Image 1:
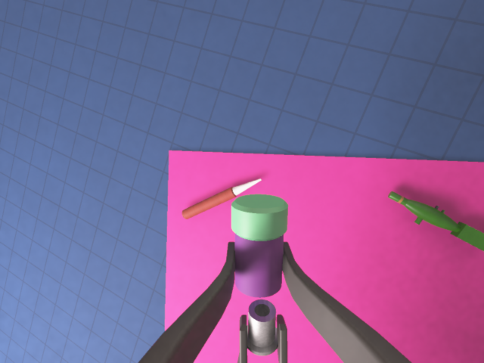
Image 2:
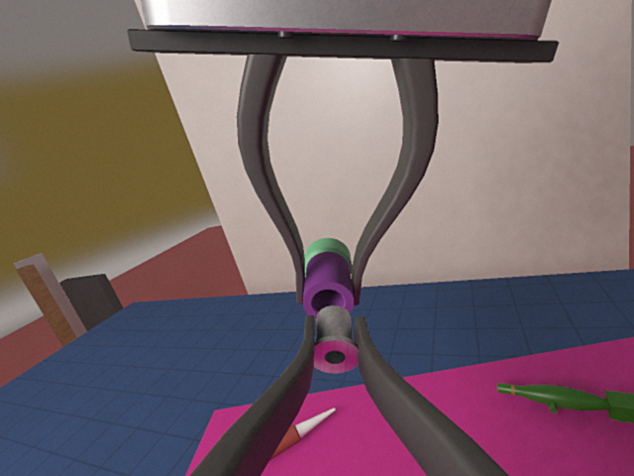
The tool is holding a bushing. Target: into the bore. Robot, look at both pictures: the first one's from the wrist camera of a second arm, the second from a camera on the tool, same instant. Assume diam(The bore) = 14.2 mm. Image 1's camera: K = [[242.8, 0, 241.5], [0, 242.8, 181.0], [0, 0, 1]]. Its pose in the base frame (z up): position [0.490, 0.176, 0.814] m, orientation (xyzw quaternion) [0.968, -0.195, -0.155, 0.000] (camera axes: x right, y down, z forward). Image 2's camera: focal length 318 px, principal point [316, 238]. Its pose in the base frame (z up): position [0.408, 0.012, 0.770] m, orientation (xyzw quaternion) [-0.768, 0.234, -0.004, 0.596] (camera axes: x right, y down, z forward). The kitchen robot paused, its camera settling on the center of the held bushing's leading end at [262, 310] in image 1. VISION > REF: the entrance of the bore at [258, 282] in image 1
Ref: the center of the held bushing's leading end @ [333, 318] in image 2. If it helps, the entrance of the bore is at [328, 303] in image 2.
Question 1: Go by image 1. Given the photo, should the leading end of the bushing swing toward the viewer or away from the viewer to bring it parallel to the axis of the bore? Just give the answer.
away

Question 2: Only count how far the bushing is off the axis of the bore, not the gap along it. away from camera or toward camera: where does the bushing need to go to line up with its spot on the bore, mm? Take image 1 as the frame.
away from camera, 3 mm

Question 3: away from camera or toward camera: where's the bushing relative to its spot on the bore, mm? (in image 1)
toward camera, 3 mm

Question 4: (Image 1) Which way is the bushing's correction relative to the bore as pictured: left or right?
Left

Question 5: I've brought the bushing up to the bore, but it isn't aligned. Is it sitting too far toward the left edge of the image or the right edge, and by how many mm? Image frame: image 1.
The right edge, 2 mm
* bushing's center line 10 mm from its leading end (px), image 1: [261, 325]
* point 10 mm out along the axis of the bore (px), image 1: [258, 299]
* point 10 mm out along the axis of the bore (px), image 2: [328, 318]
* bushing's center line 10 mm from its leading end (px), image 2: [334, 338]
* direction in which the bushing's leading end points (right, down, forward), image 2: [0.02, -0.54, 0.84]
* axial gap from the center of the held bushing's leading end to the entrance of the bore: 13 mm
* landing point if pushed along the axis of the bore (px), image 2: [332, 297]
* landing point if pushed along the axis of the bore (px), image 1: [262, 285]
